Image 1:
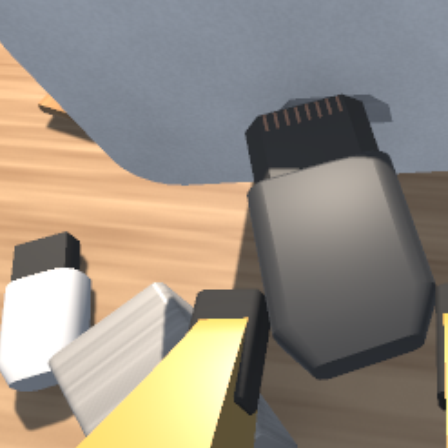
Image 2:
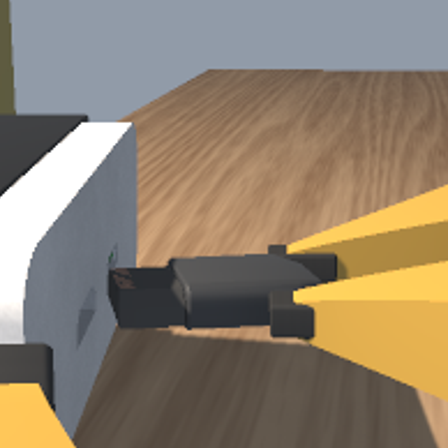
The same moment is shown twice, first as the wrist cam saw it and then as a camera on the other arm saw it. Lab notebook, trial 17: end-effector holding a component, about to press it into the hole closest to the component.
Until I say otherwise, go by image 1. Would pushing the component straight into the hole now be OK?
No. Swing the component's tail end 16 deg left and 5 deg farther from the camera, pivoting on its tip. Roll it 3 deg counterclockwise, as seen from its tail end. Move the component 0.49 cm right and 0.49 cm farther from the camera. Then slide it straight in.
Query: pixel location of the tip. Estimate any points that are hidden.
(305, 118)
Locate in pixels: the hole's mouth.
(334, 111)
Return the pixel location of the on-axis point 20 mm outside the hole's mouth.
(325, 201)
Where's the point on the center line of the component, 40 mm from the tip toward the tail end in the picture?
(362, 330)
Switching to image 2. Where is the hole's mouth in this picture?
(87, 312)
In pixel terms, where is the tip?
(112, 295)
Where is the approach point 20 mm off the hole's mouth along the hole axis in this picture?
(174, 319)
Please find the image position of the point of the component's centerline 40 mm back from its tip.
(291, 287)
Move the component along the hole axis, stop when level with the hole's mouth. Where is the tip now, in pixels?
(83, 293)
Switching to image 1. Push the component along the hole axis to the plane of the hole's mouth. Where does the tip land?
(308, 89)
